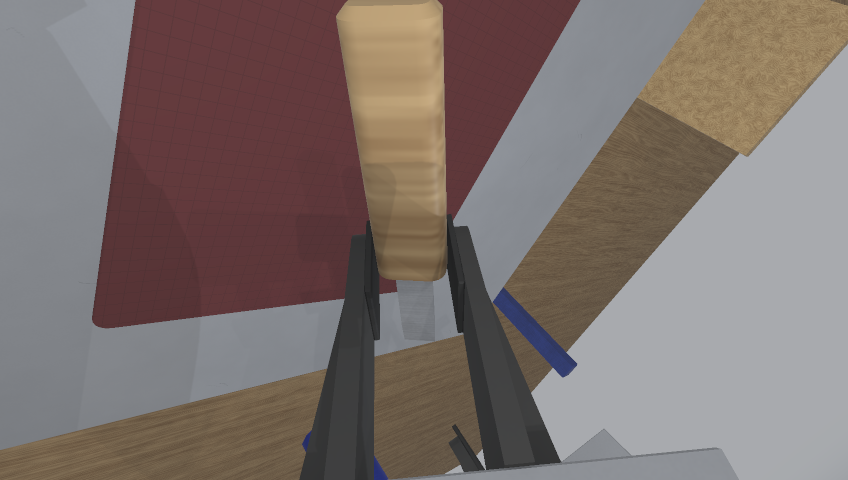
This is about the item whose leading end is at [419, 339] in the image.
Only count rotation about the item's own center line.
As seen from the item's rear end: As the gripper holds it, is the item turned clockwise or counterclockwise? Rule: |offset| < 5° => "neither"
Clockwise

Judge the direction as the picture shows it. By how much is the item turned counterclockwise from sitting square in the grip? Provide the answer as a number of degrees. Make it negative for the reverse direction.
-11
